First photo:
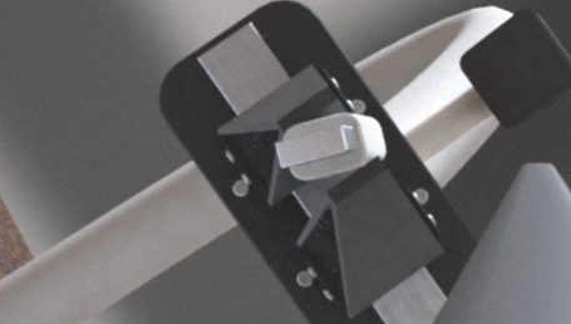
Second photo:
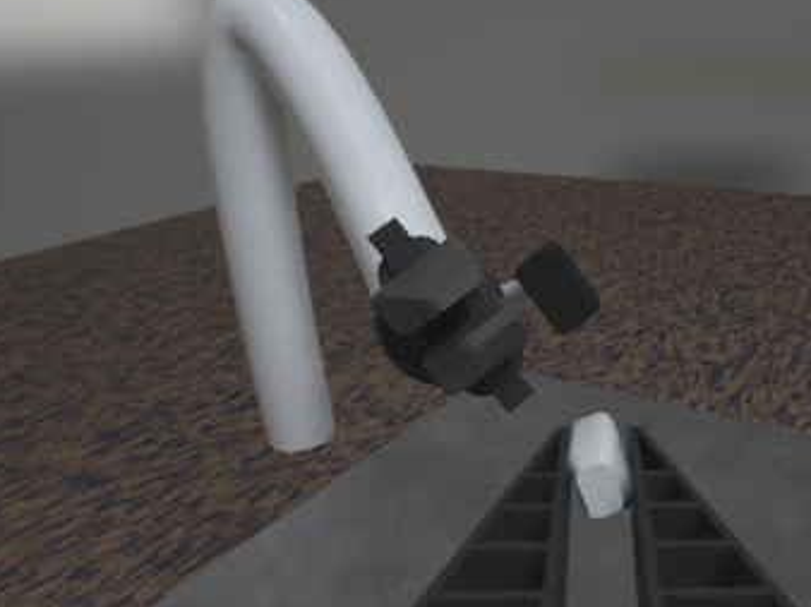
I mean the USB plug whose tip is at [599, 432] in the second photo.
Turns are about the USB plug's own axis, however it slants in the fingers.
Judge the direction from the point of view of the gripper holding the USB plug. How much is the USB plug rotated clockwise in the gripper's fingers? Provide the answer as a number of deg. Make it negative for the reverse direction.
-21
